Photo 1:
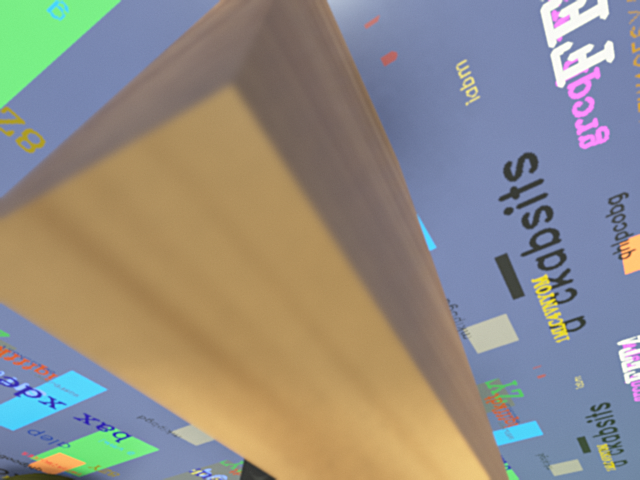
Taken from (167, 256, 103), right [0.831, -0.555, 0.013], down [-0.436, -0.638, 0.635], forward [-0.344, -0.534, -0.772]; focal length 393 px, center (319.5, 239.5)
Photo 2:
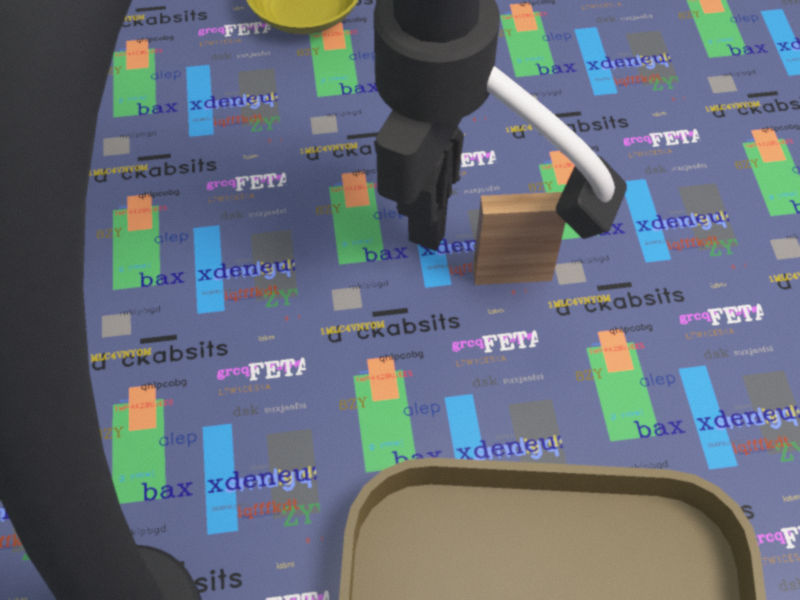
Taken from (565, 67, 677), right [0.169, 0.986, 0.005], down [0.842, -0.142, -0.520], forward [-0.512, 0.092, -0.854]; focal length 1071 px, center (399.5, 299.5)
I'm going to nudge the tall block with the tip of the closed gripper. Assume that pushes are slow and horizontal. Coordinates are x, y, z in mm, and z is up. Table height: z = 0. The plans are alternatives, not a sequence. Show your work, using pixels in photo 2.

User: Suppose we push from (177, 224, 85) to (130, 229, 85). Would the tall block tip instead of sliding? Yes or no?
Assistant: Center of mass: (518, 240)
Path: (529, 237) to (521, 181)
The push is 85 mm up, and the edge of the base is 8 mm past the center of mass.
Tipping takes table friction over about 0.1, and most tables have more.
Answer: Yes

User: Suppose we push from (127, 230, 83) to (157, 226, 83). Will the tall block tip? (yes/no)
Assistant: Center of mass: (518, 240)
Path: (520, 179) to (525, 215)
The push is 83 mm up, and the edge of the base is 8 mm past the center of mass.
Tipping takes table friction over about 0.1, and most tables have more.
Answer: yes
